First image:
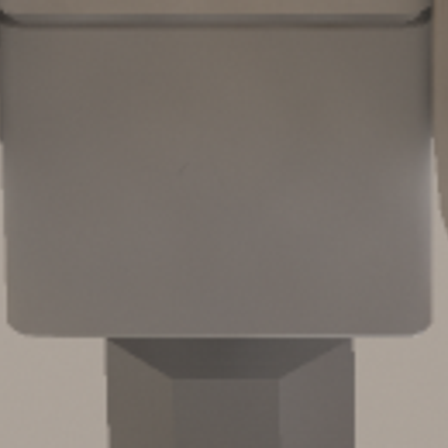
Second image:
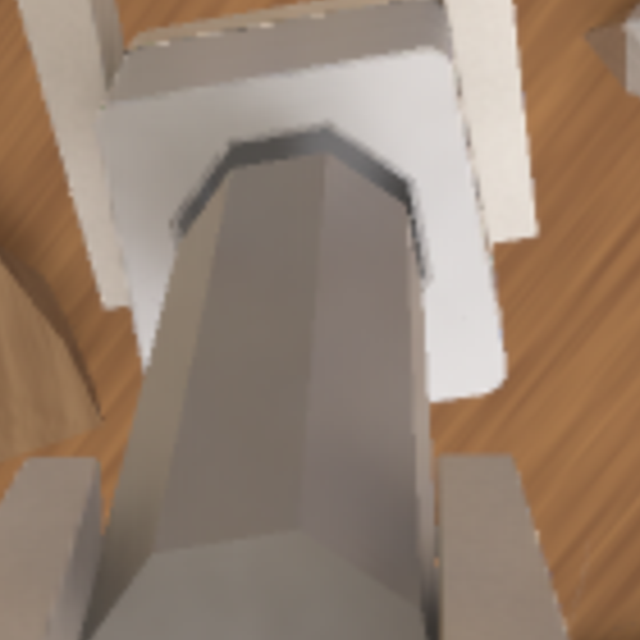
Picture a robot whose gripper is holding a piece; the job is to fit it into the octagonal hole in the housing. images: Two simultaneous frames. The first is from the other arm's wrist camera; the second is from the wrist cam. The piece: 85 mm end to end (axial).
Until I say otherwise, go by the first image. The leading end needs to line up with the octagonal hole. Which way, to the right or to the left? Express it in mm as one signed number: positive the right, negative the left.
-0.2

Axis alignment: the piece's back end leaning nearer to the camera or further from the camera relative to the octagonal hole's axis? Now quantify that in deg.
0°

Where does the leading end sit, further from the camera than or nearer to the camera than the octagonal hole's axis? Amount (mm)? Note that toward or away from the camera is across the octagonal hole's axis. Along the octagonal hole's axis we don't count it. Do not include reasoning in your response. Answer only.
0.0 mm

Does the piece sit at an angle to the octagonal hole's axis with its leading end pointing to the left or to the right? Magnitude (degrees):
0°

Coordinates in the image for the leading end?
(231, 309)

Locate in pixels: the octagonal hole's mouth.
(228, 232)

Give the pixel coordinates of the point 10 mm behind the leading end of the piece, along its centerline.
(234, 426)

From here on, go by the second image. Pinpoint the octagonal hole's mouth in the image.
(301, 250)

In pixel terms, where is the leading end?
(300, 271)

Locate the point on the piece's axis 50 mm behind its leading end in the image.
(280, 482)

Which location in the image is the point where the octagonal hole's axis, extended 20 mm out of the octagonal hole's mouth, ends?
(292, 319)

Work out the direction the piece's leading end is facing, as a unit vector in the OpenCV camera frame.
[0.04, -0.20, 0.98]

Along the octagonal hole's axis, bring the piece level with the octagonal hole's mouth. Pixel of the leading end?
(303, 249)

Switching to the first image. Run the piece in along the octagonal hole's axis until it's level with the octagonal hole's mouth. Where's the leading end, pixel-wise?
(230, 232)
